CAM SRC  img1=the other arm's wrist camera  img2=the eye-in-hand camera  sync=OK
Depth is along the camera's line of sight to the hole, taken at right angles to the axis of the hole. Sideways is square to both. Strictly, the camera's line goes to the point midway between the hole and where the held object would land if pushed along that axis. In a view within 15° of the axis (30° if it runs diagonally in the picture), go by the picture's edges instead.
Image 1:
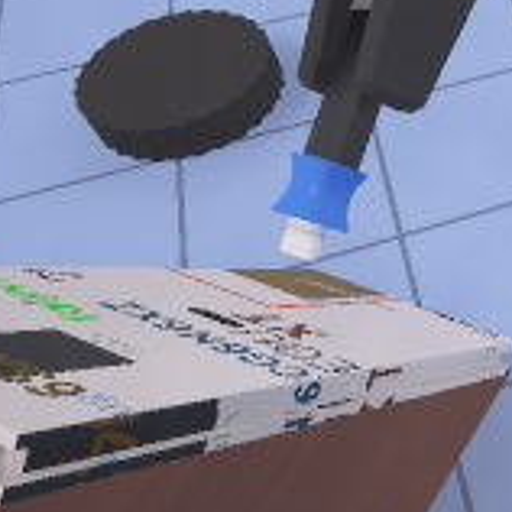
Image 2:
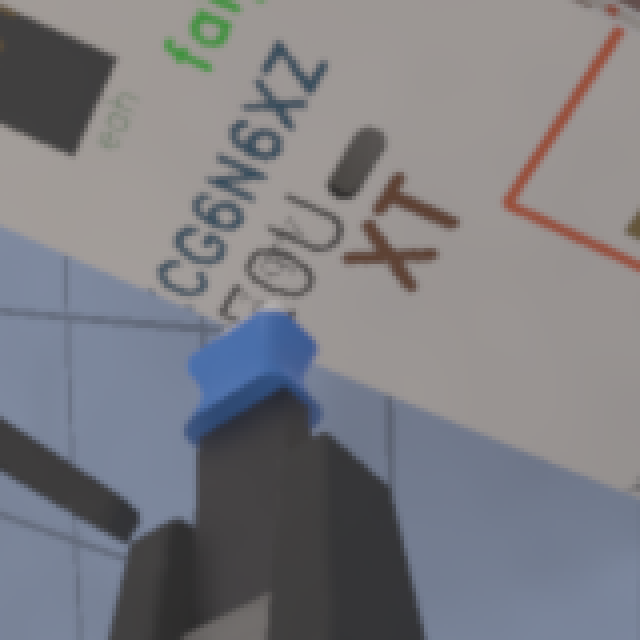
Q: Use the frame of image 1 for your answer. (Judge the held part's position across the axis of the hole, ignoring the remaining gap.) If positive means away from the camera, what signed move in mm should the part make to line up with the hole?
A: +13 mm
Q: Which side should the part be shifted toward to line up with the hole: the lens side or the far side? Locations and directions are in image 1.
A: the far side
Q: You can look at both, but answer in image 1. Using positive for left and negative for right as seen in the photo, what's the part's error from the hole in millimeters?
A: -10 mm
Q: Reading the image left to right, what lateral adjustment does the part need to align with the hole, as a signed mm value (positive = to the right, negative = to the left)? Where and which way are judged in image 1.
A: -10 mm
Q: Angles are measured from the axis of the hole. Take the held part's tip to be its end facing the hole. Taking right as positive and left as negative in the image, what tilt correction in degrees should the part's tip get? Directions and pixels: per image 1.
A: 4°
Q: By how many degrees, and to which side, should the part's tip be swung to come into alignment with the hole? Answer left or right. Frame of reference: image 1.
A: 4 degrees, right
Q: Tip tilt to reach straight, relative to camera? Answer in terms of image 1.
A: 7° away from the camera.
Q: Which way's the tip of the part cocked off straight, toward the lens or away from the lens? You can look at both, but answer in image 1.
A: Toward
